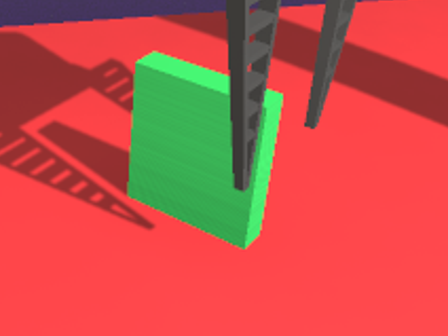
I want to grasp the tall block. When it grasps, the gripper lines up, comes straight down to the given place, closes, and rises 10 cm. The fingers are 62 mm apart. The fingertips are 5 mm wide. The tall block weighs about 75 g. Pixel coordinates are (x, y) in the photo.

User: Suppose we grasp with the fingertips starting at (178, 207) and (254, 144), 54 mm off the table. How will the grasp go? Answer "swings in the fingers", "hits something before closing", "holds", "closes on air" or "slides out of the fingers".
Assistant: hits something before closing
